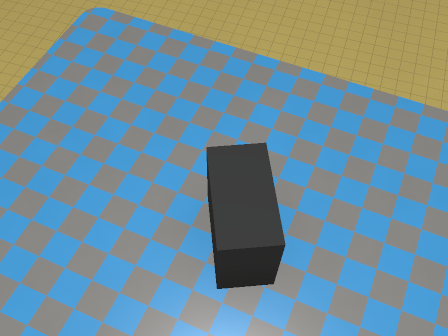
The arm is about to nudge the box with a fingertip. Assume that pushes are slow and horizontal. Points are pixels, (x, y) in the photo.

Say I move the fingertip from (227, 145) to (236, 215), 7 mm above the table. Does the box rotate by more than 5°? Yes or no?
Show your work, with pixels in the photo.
In the photo, it goes mostly down.
The center of mass is at (240, 217). Projected to the push's height, it's at (239, 233).
The push's line passes through the center of mass.
Pushing down, through the center of mass, slides it with almost no turn.
Answer: No
